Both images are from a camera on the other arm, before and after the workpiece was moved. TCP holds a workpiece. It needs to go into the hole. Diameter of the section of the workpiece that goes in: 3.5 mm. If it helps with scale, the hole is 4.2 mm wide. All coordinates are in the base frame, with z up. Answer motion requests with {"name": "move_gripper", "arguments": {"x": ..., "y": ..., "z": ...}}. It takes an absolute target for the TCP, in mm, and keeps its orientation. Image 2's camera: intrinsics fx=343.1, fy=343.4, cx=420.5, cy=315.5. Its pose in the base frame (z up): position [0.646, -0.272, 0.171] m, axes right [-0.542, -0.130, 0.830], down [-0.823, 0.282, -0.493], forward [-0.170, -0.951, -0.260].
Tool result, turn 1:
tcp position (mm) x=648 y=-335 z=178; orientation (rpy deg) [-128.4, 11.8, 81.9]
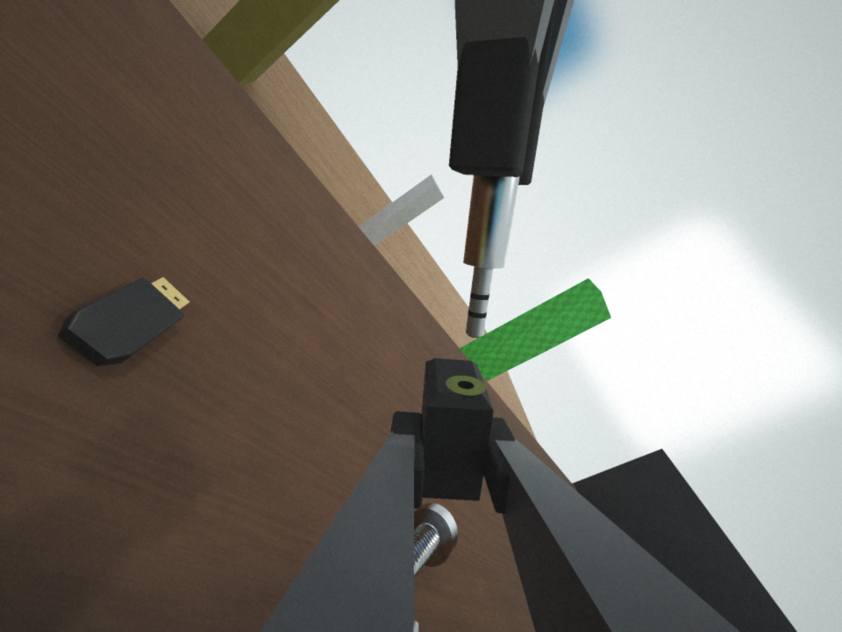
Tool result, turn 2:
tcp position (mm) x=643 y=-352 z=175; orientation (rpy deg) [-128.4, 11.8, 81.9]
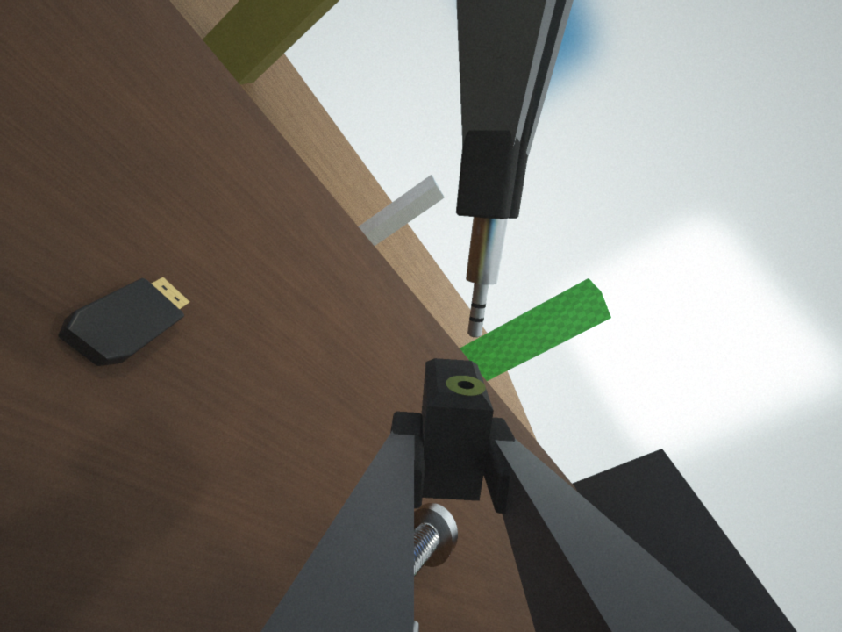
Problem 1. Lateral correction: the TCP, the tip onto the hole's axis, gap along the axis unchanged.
{"name": "move_gripper", "arguments": {"x": 643, "y": -348, "z": 174}}
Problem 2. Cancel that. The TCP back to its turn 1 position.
{"name": "move_gripper", "arguments": {"x": 648, "y": -335, "z": 178}}
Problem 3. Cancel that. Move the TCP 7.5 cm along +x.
{"name": "move_gripper", "arguments": {"x": 718, "y": -352, "z": 175}}
